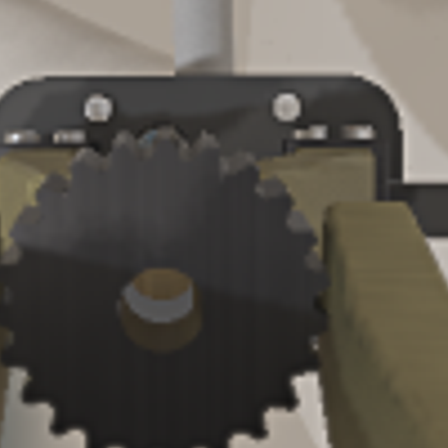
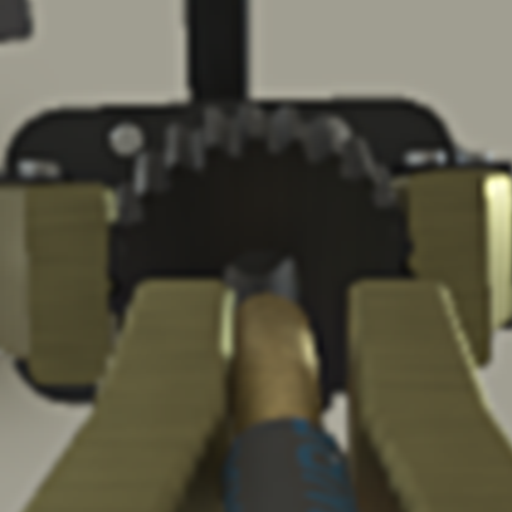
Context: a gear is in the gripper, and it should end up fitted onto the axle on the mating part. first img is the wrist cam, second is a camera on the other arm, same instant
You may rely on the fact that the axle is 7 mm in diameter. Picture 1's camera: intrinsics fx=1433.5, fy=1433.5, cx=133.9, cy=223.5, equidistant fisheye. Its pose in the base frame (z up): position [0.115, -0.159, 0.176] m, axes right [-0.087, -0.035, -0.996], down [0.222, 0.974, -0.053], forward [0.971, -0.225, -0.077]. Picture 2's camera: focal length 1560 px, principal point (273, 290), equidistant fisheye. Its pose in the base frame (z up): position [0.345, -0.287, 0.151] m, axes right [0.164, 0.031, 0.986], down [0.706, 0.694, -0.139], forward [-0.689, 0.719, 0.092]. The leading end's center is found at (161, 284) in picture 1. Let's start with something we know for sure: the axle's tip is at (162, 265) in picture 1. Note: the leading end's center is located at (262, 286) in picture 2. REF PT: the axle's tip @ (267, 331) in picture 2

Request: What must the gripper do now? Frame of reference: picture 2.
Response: It's lined up and straight, so guide it straight on.
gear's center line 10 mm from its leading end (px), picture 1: (161, 307)
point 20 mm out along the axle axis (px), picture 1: (162, 310)
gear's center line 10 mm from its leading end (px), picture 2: (257, 245)
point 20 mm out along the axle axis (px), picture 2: (256, 244)
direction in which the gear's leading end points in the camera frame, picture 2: [0.06, 0.40, -0.91]
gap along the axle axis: 9.5 mm
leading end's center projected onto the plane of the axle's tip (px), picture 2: (267, 330)
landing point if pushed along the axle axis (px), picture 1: (161, 265)
